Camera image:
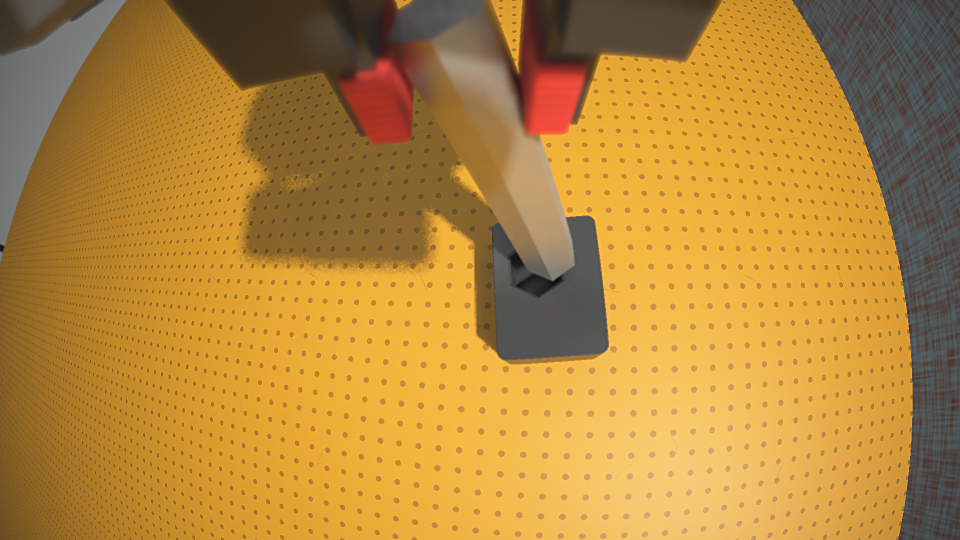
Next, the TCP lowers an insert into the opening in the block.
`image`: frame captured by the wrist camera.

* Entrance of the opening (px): [535, 267]
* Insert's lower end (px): [550, 255]
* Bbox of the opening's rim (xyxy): [510, 241, 562, 294]
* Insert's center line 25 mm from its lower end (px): [536, 223]
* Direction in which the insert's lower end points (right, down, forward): [0.33, 0.37, 0.87]
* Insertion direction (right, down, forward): [0.17, 0.28, 0.94]
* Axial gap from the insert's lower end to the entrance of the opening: 10.2 mm
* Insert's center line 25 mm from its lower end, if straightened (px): [550, 229]

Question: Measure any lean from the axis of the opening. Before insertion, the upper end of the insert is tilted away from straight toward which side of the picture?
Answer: Left

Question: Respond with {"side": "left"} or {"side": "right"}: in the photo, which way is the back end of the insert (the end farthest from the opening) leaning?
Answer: {"side": "left"}

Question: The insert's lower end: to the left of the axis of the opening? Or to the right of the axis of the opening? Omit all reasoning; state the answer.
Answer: Right

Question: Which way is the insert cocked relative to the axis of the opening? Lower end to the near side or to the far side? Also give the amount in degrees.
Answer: Near side, 6.3°

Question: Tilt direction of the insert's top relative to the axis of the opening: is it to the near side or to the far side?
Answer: Far side
